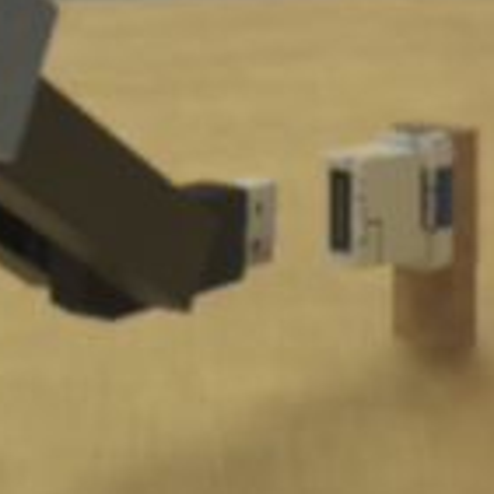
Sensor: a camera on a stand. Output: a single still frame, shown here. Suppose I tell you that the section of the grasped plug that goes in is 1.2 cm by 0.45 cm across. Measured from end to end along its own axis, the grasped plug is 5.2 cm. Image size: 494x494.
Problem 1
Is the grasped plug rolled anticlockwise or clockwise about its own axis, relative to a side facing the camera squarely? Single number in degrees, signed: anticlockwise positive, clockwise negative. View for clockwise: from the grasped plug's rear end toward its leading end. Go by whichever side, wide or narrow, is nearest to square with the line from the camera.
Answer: -21
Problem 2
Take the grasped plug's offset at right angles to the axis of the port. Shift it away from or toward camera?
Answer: Toward
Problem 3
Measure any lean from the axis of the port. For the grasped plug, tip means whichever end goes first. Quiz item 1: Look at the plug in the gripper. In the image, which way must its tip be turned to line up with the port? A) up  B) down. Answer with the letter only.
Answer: B
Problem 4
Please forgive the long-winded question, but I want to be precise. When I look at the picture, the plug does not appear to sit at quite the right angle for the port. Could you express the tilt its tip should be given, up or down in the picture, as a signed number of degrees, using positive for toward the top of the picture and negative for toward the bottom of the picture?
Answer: -3°
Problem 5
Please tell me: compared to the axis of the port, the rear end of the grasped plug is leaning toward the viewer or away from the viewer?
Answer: toward
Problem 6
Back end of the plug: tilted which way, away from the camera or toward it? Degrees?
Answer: Toward the camera, 20°
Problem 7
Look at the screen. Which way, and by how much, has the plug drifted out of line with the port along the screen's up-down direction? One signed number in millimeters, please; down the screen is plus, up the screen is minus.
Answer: -0.9 mm
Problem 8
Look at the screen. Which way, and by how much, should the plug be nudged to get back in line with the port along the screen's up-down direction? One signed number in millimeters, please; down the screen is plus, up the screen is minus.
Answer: +0.9 mm
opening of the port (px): x=340, y=211
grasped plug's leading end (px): x=262, y=219
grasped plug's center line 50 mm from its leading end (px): x=77, y=271
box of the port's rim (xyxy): [328, 167, 352, 255]
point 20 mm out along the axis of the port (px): x=238, y=230
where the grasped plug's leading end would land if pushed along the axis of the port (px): x=334, y=206
